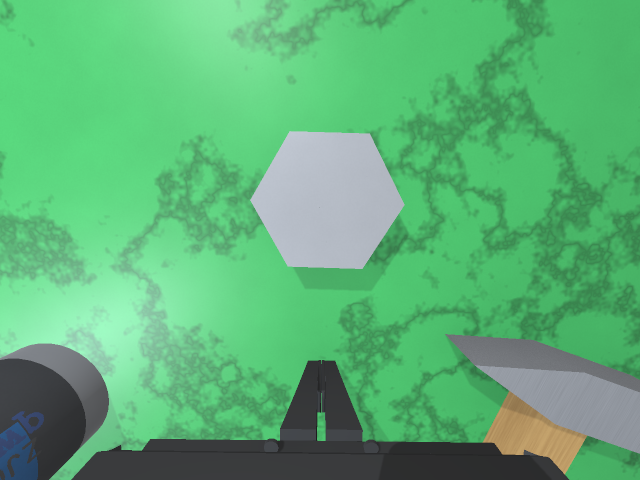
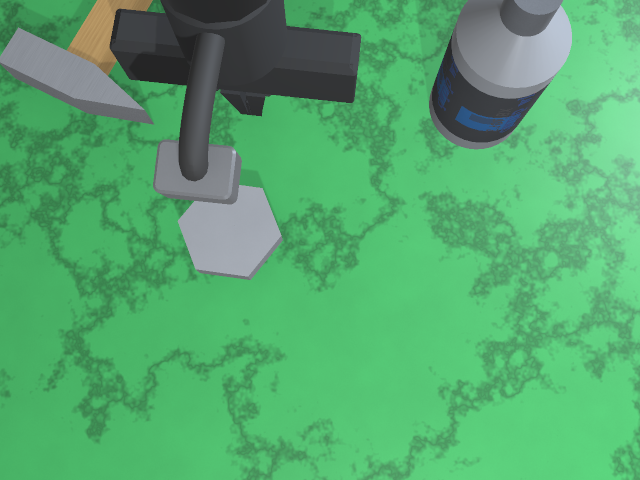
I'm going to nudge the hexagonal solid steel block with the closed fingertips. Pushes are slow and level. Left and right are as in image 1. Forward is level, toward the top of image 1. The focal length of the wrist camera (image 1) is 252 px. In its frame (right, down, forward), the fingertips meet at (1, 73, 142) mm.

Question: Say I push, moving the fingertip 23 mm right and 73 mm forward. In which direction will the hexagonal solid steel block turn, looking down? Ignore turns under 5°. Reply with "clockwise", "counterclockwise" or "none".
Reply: counterclockwise
